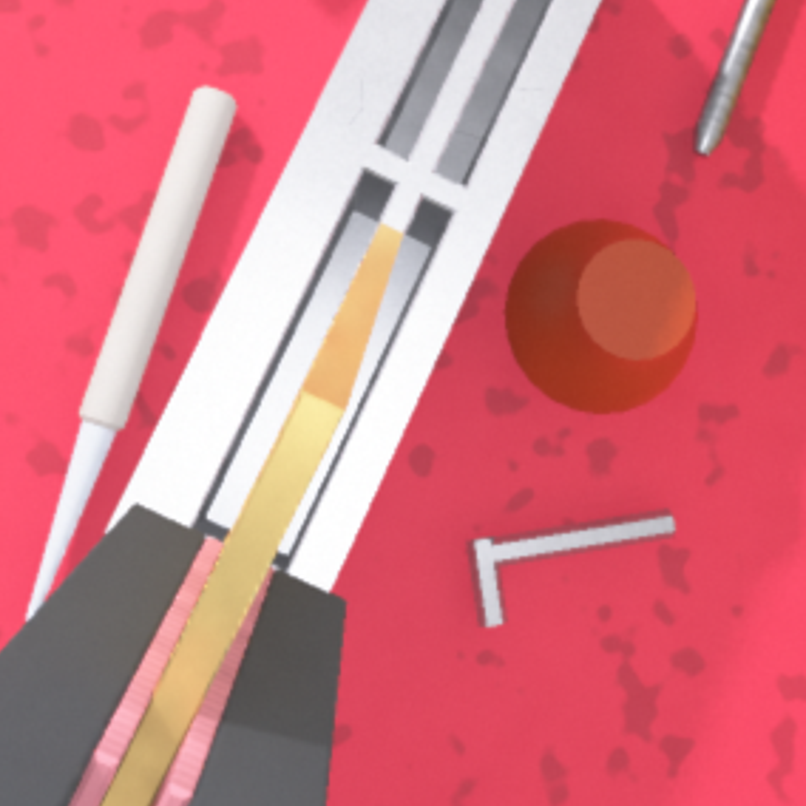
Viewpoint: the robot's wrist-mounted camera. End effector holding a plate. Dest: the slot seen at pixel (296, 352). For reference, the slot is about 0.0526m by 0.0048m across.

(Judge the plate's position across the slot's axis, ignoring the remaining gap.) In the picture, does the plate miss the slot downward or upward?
It misses downward in the picture.
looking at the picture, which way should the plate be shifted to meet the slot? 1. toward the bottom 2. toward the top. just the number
2
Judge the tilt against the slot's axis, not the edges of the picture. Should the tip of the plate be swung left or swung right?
It should be swung left.
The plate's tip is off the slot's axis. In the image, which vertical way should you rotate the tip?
Down
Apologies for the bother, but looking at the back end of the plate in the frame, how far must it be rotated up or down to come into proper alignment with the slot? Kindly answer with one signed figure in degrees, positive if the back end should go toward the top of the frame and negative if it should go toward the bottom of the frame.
+15°
